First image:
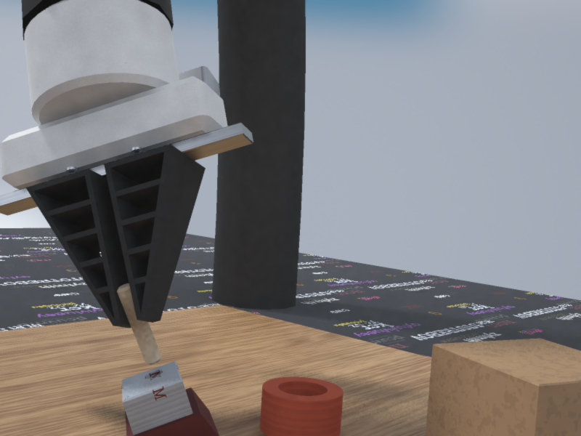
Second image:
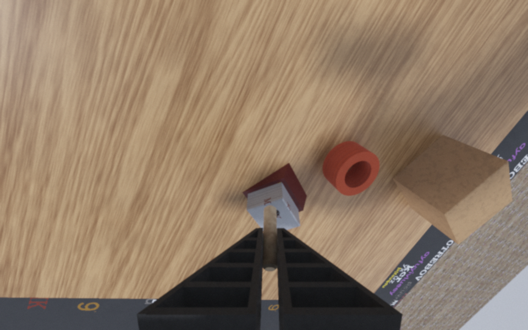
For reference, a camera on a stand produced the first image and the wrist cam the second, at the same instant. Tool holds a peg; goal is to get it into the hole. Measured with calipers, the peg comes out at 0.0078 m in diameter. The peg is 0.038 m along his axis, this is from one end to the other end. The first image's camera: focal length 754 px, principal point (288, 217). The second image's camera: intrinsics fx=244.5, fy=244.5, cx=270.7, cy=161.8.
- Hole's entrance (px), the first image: (153, 374)
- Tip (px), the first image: (154, 361)
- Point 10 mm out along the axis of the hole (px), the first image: (146, 353)
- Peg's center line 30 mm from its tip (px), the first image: (131, 302)
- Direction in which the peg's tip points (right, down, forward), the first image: [0.31, 0.92, 0.24]
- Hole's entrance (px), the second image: (273, 213)
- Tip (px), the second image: (270, 207)
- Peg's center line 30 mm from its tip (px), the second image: (270, 253)
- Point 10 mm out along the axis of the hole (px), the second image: (273, 225)
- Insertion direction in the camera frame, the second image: [-0.01, -0.62, 0.79]
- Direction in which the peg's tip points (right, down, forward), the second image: [0.00, -0.70, 0.72]
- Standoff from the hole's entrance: 3.0 mm
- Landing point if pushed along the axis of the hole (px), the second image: (270, 204)
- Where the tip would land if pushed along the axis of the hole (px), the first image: (156, 367)
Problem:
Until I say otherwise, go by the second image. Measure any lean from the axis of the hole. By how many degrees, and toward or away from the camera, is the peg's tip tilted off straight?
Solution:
6 degrees, toward the camera.
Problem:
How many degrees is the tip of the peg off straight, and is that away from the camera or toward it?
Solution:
6°, toward the camera
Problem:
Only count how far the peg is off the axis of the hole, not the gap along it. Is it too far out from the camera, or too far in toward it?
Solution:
Too far in toward the camera, 8.8 mm.
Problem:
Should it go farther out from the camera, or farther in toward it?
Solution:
Farther out from the camera, 8.8 mm.
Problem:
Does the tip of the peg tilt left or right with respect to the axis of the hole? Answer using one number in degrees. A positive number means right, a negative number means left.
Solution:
+1
